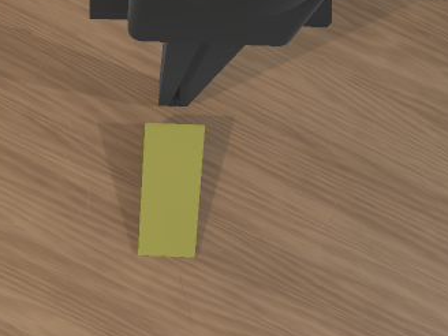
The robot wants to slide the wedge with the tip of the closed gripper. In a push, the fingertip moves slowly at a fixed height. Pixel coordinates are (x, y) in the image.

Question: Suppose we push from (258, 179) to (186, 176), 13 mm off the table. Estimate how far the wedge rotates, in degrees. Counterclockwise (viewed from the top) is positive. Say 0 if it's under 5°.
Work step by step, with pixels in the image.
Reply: In the image, it goes mostly left.
The center of mass is at (170, 176).
The push's line passes through the center of mass.
Pushing left, through the center of mass, slides it with almost no turn.
Answer: 0
